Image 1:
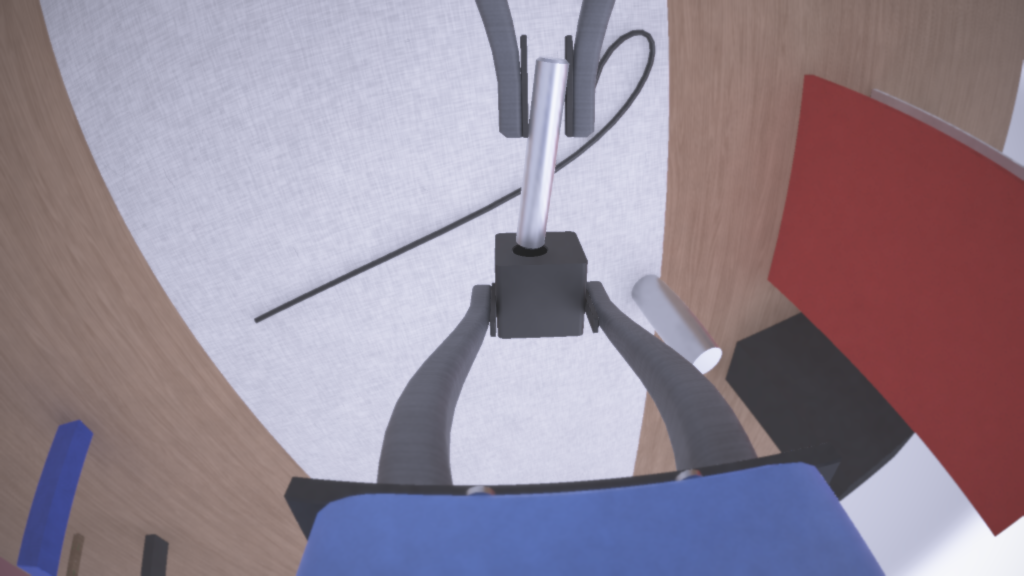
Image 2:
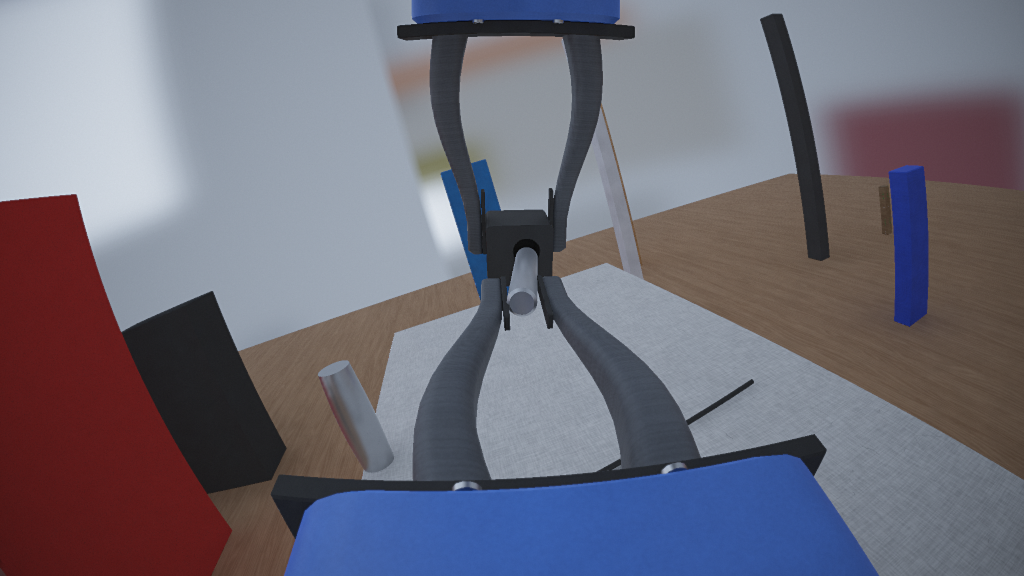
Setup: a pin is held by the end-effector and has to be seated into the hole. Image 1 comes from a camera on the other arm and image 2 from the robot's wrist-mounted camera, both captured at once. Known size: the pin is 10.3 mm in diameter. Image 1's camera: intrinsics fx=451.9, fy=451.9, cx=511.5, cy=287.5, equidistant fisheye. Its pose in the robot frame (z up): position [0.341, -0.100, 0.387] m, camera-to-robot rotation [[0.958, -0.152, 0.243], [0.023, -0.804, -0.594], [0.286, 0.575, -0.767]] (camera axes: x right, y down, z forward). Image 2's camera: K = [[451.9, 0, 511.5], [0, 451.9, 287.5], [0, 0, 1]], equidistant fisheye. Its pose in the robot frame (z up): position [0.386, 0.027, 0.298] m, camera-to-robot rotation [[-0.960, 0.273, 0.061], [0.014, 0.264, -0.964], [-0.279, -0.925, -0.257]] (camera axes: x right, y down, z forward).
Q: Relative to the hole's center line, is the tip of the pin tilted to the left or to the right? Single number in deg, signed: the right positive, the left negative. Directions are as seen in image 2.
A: 5
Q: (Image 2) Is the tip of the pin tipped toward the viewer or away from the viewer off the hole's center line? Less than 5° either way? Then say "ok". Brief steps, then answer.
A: If it were straight, the pin would be seen about 21° from end-on
It's seen about 13° from end-on
Its rear end leans 21 - 13 = 8° toward the viewer, so its tip points away from the viewer
Final answer: away
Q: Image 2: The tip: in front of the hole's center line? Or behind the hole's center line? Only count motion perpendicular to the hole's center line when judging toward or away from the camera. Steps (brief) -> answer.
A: Image 2: tip at [526, 257], hole at [526, 251]
Image 1: tip at [529, 243], hole at [530, 249]
Let g be the gap along the axis, d the offset away from image 2's camera, and s the offset to the right in image 2
s ≈ -0.6 mm
In image 2 it looks 2.7 mm out along the axis: 0.34 g + 0.94 d = 2.7
In image 1 it looks 2.1 mm out along the axis: 0.92 g + 0.37 d - 0.11 s = 2.1
Solving: g = 1.2 mm, d = 2.4 mm
Final answer: behind
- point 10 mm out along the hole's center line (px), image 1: [529, 223]
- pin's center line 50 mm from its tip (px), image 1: [547, 106]
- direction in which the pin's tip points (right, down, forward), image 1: [-0.09, 0.82, 0.56]
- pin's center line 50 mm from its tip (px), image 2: [523, 289]
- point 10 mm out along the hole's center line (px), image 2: [528, 258]
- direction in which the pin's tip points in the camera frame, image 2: [0.06, -0.30, 0.95]
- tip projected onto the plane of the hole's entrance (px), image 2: [526, 256]
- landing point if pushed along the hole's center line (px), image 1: [529, 246]
